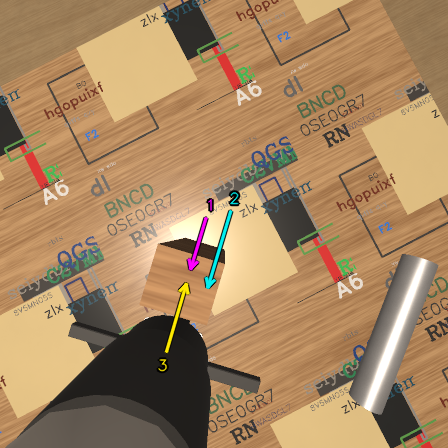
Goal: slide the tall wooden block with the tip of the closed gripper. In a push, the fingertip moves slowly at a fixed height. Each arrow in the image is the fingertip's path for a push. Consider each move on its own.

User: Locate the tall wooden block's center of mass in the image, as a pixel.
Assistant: (193, 269)

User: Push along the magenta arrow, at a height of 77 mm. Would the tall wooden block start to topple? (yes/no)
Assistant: yes

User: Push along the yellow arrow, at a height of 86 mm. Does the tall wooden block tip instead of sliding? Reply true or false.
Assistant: true
